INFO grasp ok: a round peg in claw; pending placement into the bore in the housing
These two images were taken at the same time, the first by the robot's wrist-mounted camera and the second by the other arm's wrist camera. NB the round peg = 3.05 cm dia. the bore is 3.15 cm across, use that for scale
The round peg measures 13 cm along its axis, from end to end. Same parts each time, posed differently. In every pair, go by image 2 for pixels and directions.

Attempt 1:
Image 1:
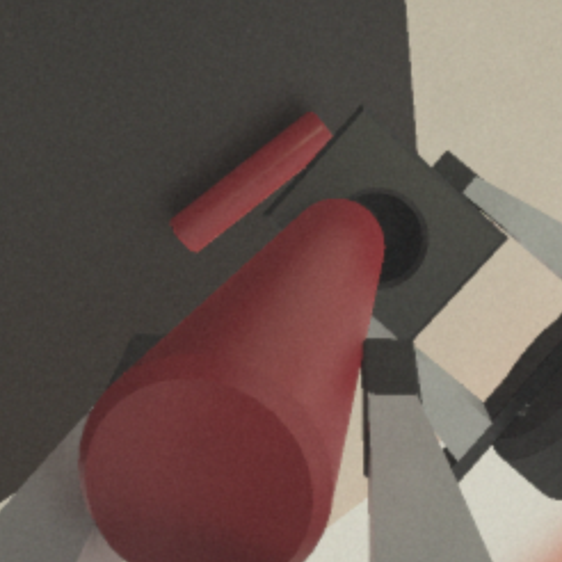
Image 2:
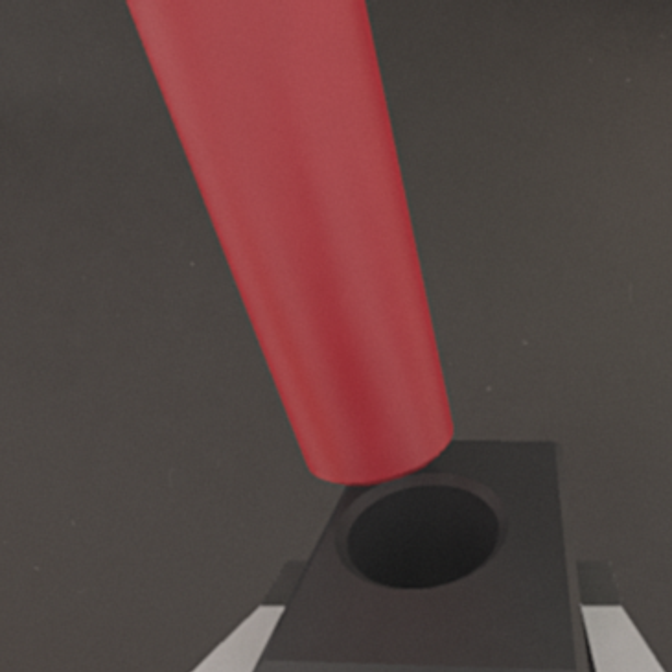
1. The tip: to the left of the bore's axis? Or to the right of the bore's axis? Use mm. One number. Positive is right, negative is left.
-6
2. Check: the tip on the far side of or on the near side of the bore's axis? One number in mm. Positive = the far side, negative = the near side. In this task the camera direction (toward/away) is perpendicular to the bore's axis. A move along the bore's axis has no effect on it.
12

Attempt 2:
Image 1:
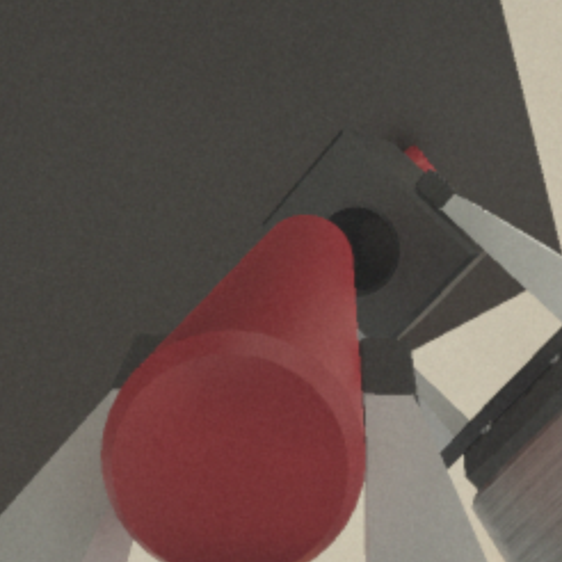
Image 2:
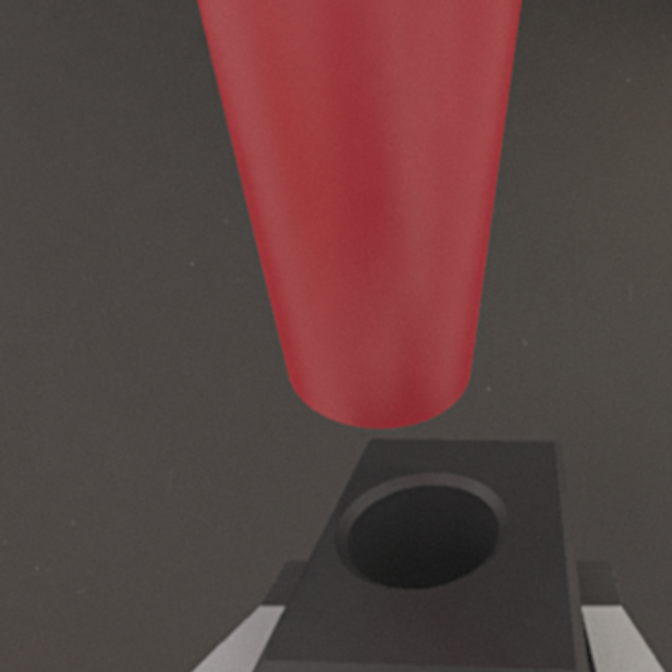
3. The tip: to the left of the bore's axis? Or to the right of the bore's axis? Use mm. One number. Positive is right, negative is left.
-4
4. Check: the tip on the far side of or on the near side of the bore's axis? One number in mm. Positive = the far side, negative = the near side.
4

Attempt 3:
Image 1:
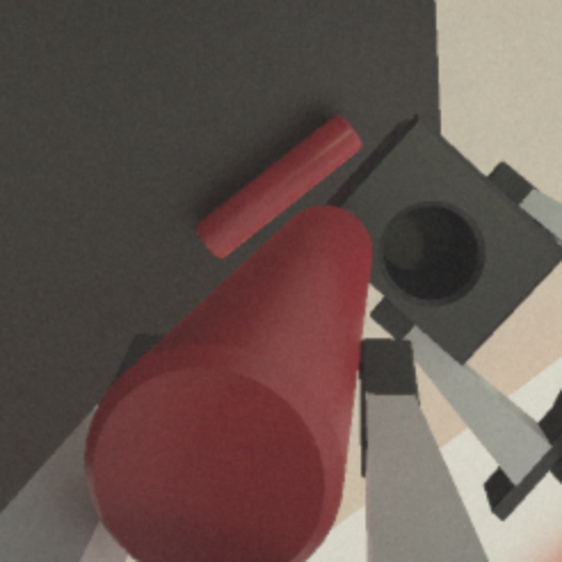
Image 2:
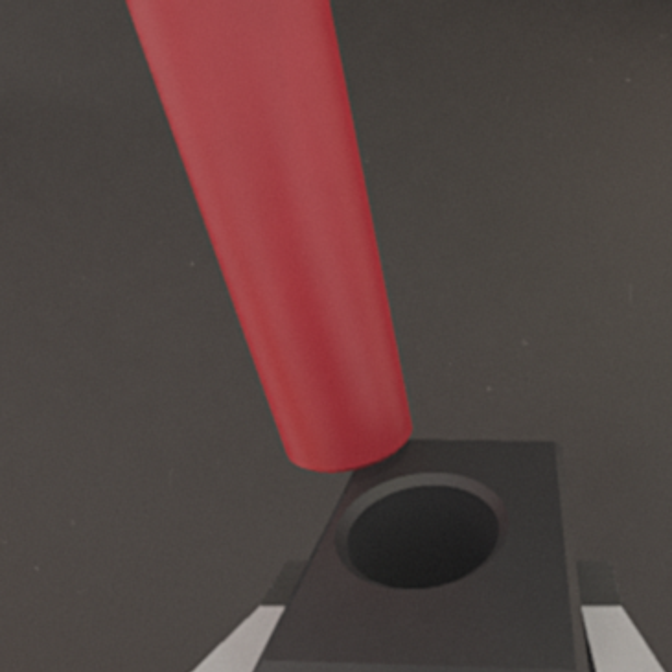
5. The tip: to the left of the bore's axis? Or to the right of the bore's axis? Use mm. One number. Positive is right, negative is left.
-12
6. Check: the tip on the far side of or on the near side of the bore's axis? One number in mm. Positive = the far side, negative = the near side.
33

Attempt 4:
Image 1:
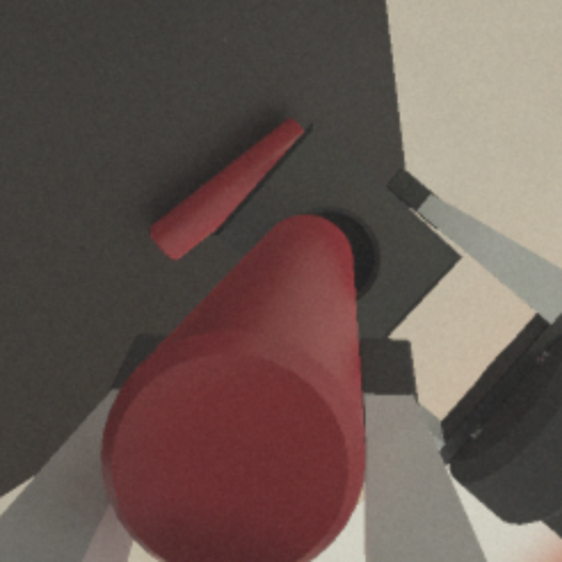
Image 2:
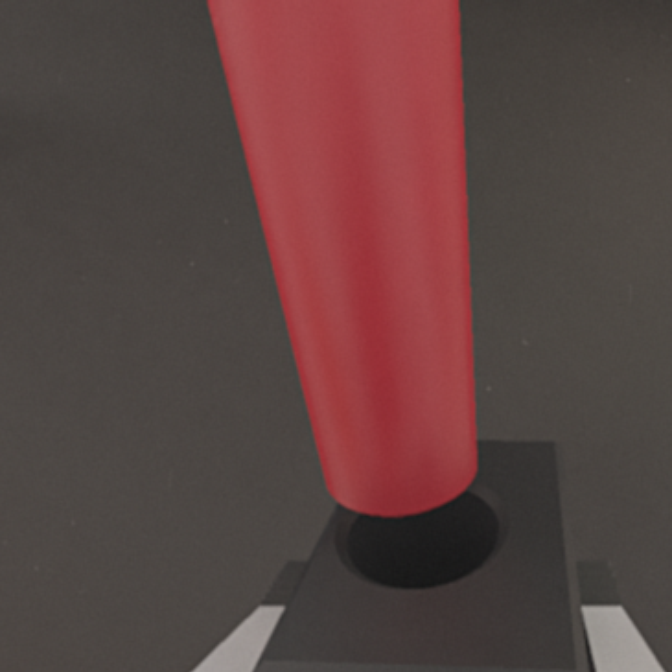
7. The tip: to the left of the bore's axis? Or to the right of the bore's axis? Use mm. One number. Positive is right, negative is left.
-3
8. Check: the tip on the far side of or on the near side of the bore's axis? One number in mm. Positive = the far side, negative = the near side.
7
